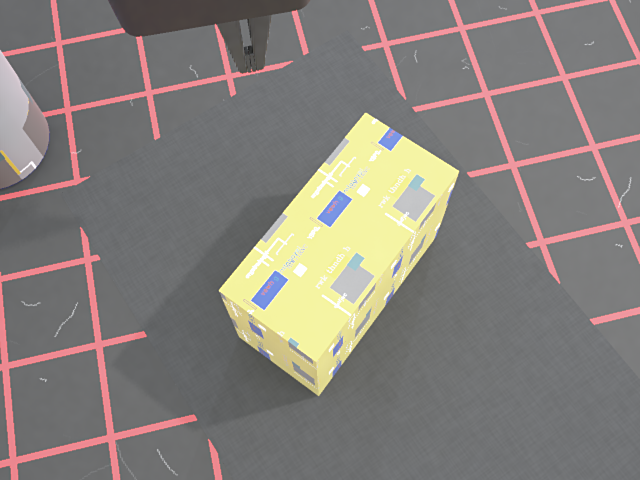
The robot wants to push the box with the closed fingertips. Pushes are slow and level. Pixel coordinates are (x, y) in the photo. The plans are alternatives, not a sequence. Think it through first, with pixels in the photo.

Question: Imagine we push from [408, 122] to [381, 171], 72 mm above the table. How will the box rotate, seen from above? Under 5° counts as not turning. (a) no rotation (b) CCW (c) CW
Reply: Center of mass: [341, 260]
The line of the push goes through the center of mass.
That leaves almost no lever to turn it.
Answer: a

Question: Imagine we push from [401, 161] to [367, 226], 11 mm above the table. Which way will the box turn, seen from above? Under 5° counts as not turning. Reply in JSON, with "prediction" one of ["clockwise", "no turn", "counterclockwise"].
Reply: Center of mass: [341, 260]
The line of the push goes through the center of mass.
That leaves almost no lever to turn it.
Answer: {"prediction": "no turn"}

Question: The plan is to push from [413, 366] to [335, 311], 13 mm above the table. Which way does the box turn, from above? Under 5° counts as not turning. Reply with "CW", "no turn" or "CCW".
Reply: Center of mass: [341, 260]
Looking along the push, its line passes 19 mm left of the center of mass.
Pushing on the left turns it clockwise.
Answer: CW
